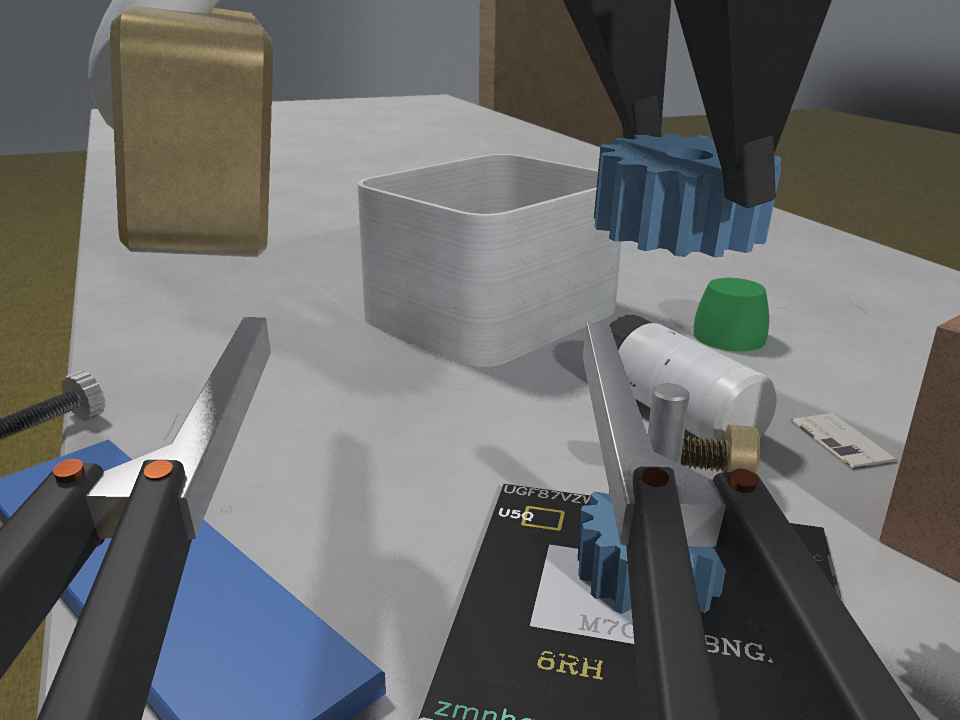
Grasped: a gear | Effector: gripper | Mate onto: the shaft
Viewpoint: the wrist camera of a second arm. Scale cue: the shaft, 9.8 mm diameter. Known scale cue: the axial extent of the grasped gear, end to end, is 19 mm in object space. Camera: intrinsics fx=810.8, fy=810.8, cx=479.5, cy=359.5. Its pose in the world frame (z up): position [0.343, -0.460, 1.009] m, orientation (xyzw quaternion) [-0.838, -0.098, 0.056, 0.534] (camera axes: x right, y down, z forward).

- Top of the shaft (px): [671, 390]
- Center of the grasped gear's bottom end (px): [678, 226]
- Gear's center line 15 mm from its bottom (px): [687, 168]
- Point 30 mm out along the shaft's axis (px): [684, 284]
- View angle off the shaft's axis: 63.7°

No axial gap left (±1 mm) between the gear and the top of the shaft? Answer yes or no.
No
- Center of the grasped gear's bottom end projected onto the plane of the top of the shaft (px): [660, 380]

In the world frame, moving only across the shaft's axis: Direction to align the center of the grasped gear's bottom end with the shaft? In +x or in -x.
+x

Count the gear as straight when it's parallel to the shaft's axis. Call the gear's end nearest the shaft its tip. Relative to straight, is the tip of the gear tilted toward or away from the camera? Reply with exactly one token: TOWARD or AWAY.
AWAY

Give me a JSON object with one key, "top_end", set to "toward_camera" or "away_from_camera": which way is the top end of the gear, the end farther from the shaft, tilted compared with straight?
{"top_end": "toward_camera"}

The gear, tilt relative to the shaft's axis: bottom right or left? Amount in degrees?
Left, 1.5°

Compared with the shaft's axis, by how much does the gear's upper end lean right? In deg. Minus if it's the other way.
1.5

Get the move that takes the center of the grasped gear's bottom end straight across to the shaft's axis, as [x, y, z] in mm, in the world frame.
[3.0, -5.5, 0.0]

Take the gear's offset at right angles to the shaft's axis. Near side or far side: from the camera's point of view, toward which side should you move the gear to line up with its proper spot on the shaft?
Near side

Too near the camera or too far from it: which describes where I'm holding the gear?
Too far from it.
